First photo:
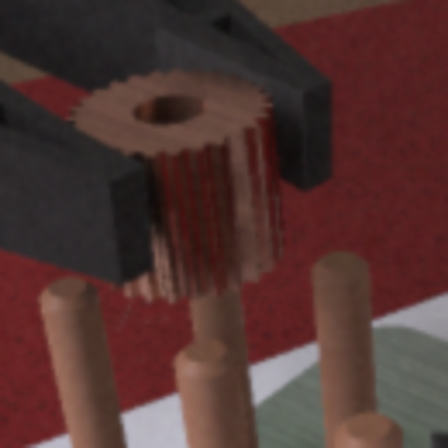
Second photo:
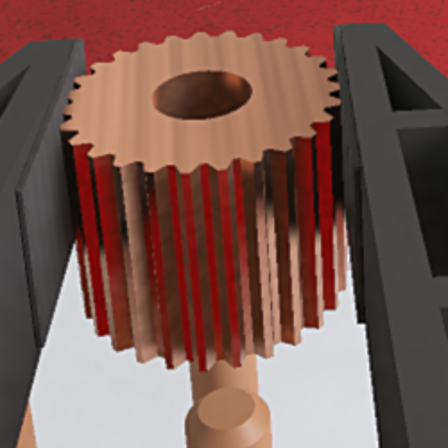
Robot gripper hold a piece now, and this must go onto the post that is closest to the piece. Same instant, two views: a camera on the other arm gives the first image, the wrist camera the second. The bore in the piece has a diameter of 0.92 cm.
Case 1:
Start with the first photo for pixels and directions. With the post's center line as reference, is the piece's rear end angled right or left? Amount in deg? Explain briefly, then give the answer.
Leading end at (189, 250)
20 mm back along its center line: (170, 113)
If it were straight, that would be at (170, 113)
The difference has a component of 0.2 px left
At about 8.02 px/mm, that's 0.2 / 8.02 = 0.0 mm
Its rear end leans asin(0.0 / 20) = 0° that way
=> 0 degrees

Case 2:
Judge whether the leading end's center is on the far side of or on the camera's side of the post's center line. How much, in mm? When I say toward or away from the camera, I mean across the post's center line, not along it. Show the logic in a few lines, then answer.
The first photo: leading end at (189, 250), post at (204, 350)
The second photo: leading end at (217, 277), post at (226, 407)
Let g be the gap along the axis, d the offset away from the first photo's camera, and s the offset to the right in the first photo
s ≈ -0.1 mm
In the first photo it looks 13.5 mm out along the axis: 0.83 g + 0.56 d = 13.5
In the second photo it looks 12.0 mm out along the axis: 0.73 g - 0.52 d + 0.45 s = 12.0
Solving: g = 16.4 mm, d = -0.2 mm
=> 0.2 mm to the camera's side

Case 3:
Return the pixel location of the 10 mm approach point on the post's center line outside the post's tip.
(196, 290)

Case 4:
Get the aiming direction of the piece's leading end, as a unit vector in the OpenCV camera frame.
[0.06, 0.83, 0.56]

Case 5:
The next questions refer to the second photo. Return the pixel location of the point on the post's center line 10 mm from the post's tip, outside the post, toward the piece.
(220, 330)

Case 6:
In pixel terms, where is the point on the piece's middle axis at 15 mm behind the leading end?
(206, 145)

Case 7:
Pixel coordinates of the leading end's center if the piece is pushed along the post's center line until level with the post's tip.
(227, 407)

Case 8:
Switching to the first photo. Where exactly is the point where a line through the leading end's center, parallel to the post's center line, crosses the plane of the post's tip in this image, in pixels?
(204, 351)
